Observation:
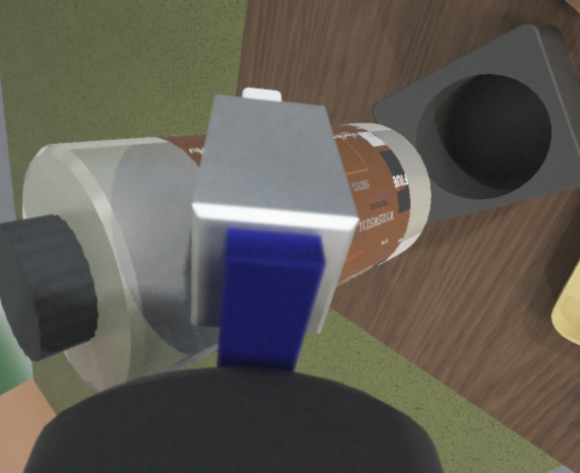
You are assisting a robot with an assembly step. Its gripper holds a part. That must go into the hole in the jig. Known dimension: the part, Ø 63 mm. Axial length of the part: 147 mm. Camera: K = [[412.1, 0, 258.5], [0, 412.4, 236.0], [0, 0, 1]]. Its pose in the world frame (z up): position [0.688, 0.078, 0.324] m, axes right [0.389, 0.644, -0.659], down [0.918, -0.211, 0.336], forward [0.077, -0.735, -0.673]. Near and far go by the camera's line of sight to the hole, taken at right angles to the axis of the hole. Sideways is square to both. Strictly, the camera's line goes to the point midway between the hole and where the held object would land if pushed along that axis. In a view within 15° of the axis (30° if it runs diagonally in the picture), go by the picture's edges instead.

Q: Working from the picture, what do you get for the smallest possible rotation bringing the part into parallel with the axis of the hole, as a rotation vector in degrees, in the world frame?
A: [0, 7, 0]
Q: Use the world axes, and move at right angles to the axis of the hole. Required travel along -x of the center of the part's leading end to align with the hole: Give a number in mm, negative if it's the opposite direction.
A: -0.6
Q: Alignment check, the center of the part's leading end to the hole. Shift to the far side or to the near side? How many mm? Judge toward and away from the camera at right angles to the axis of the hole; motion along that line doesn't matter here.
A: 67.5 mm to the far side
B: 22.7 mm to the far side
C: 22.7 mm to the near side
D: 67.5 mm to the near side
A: C
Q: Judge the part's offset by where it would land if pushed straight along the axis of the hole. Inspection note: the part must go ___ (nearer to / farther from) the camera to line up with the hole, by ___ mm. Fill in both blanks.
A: Nearer to, 22.7 mm
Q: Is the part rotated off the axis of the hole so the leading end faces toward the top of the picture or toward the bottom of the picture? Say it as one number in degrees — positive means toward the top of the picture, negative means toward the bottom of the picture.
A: -7
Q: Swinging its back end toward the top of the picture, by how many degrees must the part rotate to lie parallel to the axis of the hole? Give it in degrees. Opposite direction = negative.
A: -7
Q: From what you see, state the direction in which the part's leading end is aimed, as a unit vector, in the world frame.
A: [0.12, 0.00, -0.99]
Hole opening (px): [476, 140]
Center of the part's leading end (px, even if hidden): [364, 193]
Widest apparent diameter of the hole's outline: 137 px
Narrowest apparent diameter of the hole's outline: 123 px
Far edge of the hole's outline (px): [423, 169]
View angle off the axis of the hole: 18°
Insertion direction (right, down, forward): [0.66, -0.34, 0.67]
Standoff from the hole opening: 91.3 mm
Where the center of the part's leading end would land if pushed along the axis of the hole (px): [437, 153]
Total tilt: 7°
